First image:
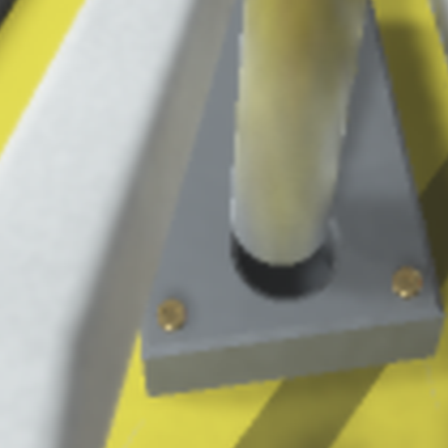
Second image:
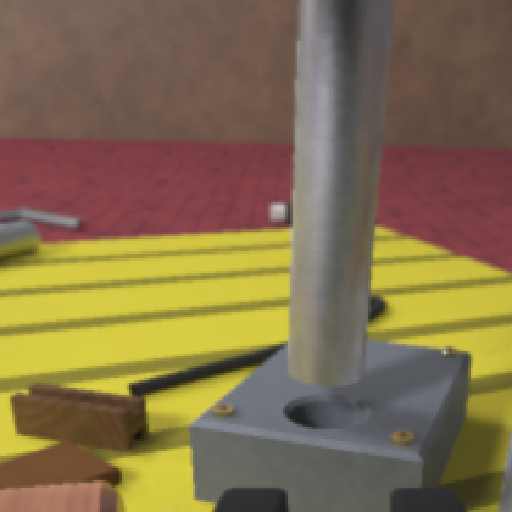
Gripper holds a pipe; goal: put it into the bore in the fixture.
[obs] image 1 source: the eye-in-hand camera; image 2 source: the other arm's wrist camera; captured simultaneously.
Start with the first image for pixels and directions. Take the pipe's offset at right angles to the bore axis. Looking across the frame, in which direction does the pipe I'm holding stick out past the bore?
To the left.
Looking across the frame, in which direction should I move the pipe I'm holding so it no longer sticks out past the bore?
To the right.
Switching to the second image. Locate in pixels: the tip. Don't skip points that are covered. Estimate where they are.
(325, 372)
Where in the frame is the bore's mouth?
(327, 411)
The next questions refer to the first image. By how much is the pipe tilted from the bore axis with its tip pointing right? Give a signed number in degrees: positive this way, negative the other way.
-2
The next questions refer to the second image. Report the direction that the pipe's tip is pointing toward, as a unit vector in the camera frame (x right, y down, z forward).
[-0.07, 0.90, 0.43]
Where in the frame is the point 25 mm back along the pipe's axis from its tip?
(332, 257)
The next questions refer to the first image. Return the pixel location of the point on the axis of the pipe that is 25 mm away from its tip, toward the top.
(288, 142)
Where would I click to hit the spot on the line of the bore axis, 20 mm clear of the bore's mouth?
(288, 192)
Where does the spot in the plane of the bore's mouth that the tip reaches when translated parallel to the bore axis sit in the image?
(279, 236)
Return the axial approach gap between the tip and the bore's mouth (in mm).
9
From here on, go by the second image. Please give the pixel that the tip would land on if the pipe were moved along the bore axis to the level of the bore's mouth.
(325, 407)
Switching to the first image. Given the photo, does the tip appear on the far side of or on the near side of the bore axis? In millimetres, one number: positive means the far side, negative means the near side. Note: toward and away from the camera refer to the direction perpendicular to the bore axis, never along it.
1
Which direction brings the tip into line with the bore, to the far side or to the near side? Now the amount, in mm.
1 mm to the near side
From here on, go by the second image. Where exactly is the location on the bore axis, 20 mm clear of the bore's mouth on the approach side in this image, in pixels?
(328, 323)
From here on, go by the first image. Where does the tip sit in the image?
(279, 214)
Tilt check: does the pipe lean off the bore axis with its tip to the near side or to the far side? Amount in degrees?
1° to the near side
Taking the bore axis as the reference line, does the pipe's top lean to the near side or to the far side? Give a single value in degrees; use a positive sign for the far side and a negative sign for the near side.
1
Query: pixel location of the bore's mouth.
(286, 244)
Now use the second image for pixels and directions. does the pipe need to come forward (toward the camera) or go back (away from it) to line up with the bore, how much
forward, 2 mm
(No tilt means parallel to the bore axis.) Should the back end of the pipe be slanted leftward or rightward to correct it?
It should be slanted leftward.
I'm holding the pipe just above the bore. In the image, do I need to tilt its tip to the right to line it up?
Yes
